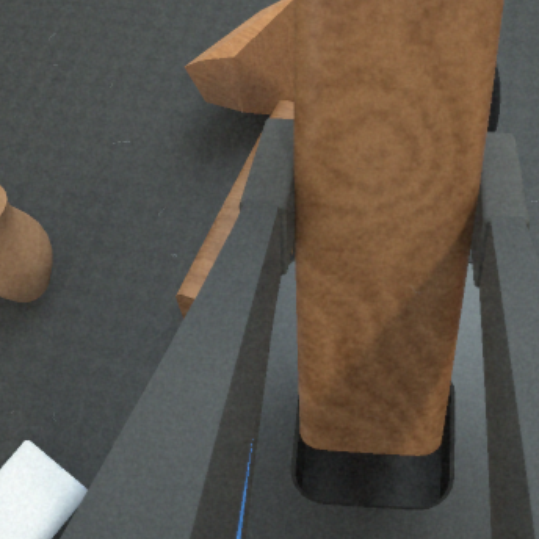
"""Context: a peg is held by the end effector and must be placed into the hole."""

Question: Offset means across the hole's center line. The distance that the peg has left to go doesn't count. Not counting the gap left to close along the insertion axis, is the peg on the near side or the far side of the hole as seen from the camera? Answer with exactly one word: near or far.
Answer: far

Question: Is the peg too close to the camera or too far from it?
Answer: Too far

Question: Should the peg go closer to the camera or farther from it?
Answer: Closer

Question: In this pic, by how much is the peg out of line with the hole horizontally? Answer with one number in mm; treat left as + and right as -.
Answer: +1 mm

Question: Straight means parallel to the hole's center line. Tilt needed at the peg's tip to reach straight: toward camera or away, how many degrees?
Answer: Away, 19°

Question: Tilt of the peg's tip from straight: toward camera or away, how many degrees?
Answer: Toward, 19°

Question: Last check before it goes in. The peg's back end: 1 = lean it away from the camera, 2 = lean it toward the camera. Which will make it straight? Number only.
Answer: 2
